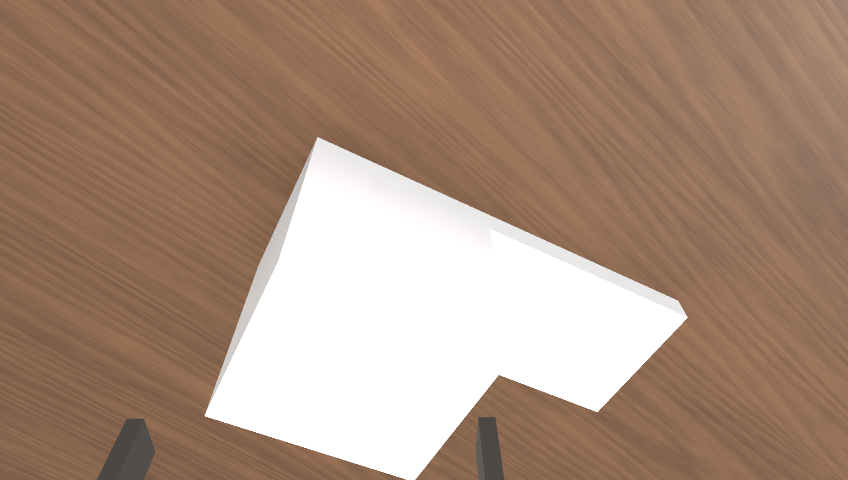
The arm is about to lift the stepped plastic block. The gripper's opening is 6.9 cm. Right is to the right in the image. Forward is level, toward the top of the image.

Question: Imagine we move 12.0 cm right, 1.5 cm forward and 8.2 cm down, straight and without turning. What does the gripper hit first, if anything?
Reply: The stepped plastic block
